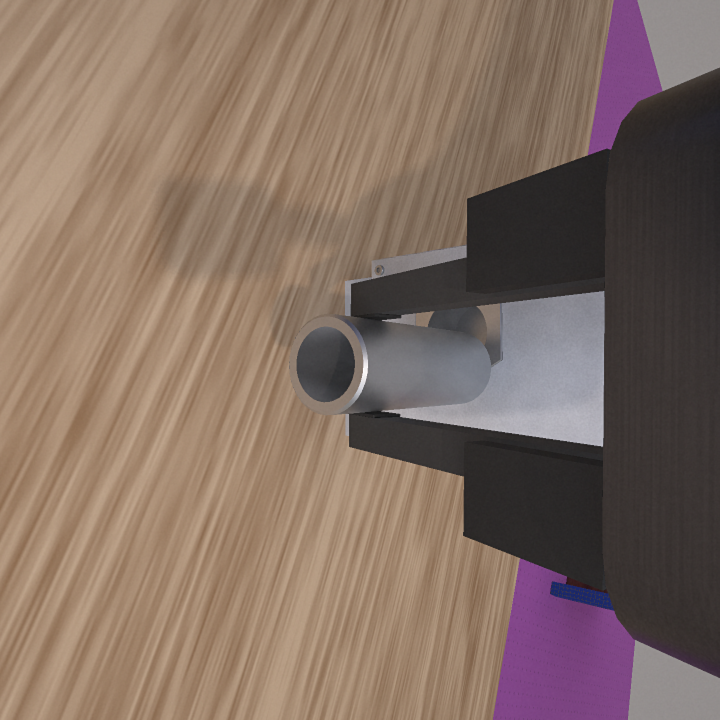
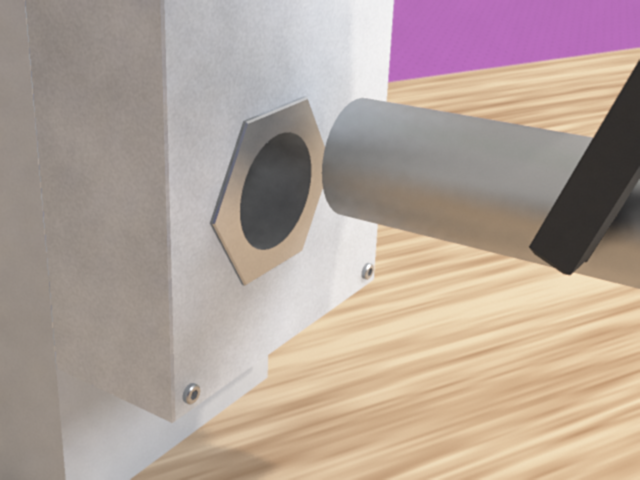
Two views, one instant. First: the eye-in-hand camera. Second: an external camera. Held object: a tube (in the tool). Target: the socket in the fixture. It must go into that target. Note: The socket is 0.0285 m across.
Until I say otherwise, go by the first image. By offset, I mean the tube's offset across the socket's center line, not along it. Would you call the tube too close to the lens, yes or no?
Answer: Yes
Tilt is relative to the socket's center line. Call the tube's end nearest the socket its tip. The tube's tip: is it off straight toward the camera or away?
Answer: Away, by 3°.
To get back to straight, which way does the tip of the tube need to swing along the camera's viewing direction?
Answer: Toward the camera
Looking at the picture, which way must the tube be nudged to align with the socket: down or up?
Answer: Up
